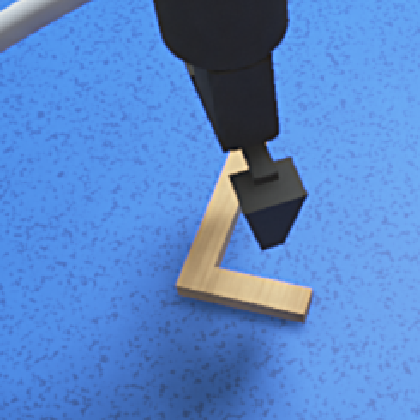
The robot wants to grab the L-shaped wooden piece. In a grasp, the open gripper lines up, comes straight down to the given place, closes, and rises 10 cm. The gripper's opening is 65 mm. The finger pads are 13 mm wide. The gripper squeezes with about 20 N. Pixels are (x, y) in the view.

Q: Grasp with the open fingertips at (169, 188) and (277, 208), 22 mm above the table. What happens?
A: The fingers miss it, and close on air.
